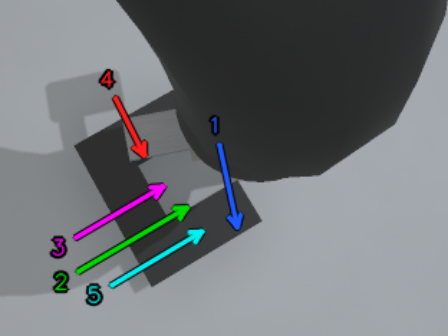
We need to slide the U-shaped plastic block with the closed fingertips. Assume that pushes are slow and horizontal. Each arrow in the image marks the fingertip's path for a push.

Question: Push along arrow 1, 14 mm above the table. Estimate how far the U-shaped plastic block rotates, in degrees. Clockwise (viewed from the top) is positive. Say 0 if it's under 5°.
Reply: 29
